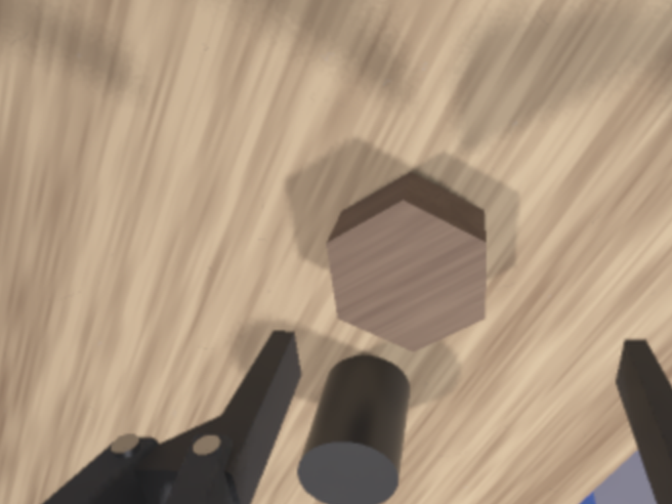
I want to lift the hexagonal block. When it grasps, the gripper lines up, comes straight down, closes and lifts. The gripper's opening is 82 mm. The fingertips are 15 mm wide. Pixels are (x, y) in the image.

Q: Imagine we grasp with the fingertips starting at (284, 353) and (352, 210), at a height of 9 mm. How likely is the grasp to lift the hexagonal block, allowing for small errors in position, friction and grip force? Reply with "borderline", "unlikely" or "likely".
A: unlikely
